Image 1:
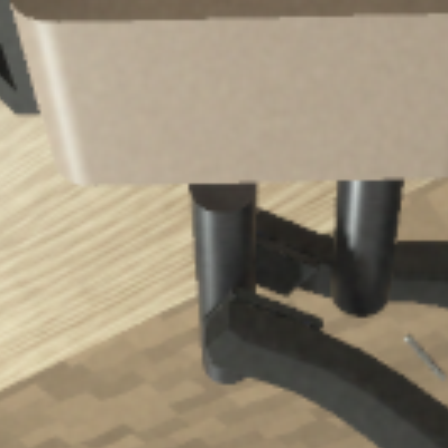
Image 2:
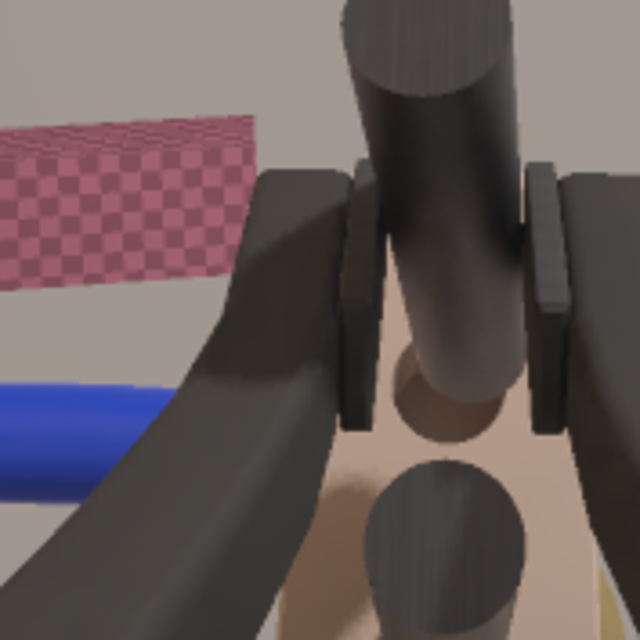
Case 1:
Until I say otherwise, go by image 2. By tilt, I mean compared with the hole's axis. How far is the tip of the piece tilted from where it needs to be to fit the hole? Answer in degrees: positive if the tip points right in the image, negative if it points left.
+4°
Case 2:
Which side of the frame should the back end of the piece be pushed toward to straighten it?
Right
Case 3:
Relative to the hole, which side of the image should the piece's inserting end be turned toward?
Left
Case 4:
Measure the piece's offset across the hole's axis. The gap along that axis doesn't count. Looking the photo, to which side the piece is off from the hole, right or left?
Right
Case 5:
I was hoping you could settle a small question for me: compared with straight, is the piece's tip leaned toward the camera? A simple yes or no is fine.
Yes
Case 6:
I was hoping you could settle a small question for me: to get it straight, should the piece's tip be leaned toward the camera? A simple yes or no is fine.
No
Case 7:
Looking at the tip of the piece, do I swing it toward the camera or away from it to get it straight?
Away
